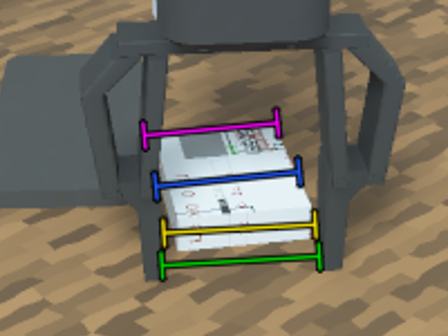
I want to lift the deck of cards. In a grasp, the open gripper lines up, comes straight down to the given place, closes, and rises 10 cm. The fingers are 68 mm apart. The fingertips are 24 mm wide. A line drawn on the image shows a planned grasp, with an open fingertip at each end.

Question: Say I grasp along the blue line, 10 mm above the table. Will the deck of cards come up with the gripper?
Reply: Yes
